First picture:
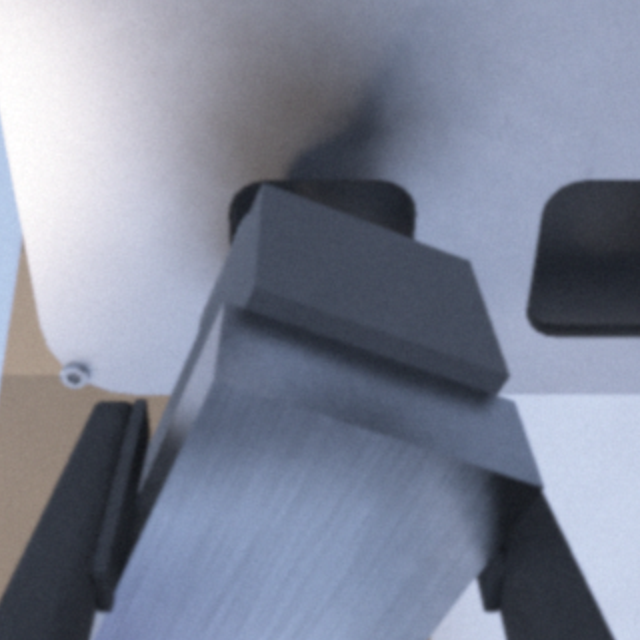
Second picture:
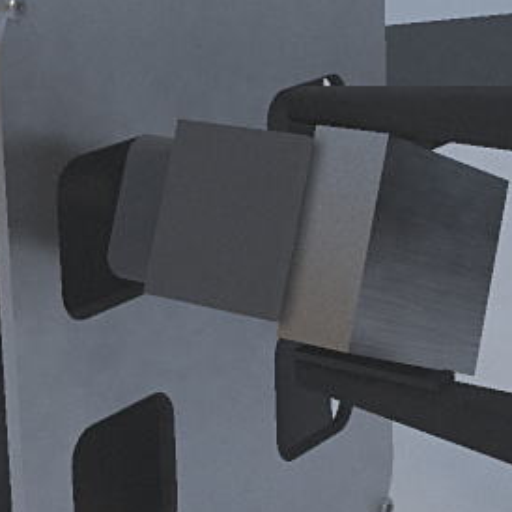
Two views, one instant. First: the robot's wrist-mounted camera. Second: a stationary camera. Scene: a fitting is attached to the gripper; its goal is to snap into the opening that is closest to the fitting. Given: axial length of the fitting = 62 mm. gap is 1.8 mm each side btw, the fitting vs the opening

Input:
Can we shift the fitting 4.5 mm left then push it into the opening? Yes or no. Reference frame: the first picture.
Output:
No. That move goes the wrong way. Turn the fitting 23° counterclockwise, as seen from its tail end. Shift the fitting 4.5 mm right. Then push it straight in.
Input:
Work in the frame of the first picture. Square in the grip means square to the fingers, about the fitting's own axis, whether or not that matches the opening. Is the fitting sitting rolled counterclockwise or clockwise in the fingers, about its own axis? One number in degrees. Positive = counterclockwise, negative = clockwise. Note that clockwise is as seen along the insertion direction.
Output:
-23
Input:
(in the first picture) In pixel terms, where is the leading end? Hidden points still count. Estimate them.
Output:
(297, 293)
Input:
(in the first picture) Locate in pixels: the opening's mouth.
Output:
(321, 263)
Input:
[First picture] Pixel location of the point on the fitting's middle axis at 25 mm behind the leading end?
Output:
(297, 381)
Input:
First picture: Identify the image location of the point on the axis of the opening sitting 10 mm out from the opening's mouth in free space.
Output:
(323, 291)
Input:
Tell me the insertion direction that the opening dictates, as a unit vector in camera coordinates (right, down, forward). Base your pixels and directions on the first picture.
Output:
[0.00, -0.50, 0.86]
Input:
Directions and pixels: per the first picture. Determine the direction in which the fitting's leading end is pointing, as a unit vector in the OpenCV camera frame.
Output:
[0.00, -0.50, 0.86]
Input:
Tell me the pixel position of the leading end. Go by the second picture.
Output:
(158, 212)
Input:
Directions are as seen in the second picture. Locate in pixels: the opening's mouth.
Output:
(114, 226)
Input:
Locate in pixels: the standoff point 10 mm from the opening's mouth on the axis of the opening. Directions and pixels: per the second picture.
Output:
(152, 233)
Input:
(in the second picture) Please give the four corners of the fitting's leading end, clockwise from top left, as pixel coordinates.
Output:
(131, 133), (209, 158), (184, 287), (103, 270)
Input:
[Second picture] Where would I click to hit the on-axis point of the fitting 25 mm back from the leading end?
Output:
(261, 230)
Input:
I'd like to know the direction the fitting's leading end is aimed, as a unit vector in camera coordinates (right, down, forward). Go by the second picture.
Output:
[-0.74, -0.08, 0.67]
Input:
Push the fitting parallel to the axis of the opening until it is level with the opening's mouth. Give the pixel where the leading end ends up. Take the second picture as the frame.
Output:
(114, 204)
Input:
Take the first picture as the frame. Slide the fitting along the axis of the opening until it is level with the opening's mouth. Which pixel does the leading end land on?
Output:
(297, 260)
